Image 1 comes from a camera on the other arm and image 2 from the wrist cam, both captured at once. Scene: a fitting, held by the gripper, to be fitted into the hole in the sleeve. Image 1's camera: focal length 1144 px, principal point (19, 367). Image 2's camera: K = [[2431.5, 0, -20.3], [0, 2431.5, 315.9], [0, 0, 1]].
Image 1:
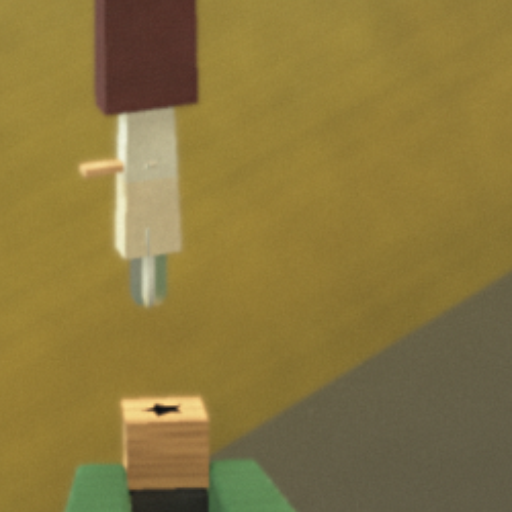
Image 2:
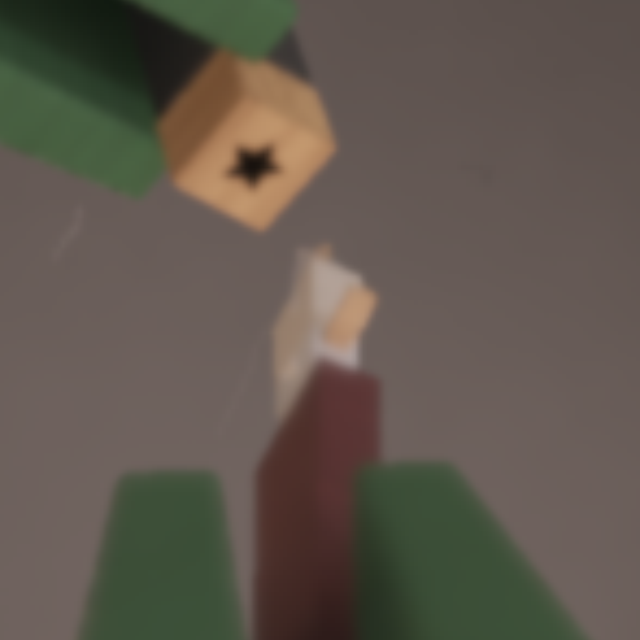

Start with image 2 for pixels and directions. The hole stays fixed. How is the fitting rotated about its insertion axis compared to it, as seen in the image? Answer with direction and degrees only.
counterclockwise 13 degrees
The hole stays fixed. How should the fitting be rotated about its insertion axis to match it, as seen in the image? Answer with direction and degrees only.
clockwise 13 degrees
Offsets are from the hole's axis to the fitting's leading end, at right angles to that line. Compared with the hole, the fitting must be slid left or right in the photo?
Left
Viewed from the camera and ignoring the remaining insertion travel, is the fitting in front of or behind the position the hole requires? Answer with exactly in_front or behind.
behind
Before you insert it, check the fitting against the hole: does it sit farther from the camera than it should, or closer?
Farther
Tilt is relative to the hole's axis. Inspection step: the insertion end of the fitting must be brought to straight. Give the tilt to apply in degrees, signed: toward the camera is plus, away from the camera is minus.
13°
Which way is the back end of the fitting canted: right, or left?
It's canted left.
